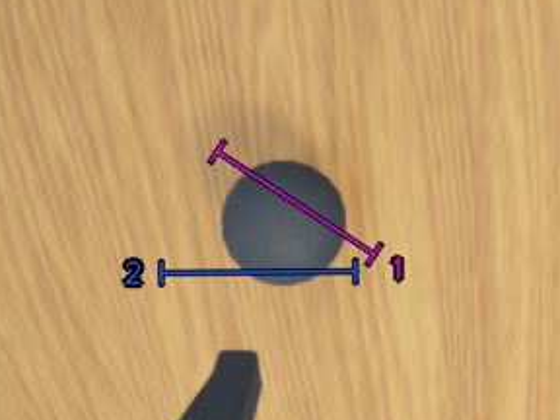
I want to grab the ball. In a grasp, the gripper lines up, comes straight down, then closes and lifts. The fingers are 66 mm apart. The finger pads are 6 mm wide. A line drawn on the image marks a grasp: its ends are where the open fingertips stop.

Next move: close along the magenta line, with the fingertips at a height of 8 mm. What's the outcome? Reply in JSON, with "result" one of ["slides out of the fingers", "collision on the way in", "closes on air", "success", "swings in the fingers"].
{"result": "success"}
